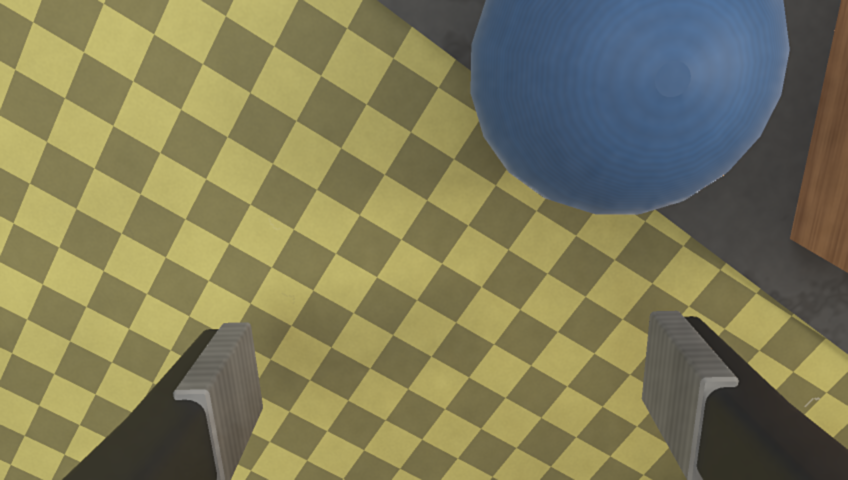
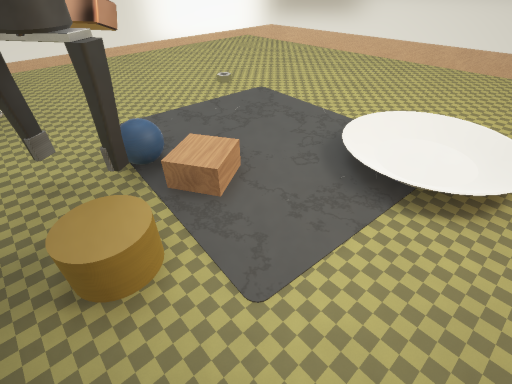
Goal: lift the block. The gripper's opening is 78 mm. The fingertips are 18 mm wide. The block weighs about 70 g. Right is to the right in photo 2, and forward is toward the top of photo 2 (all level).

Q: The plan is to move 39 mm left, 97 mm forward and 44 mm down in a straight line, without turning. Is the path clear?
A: No.
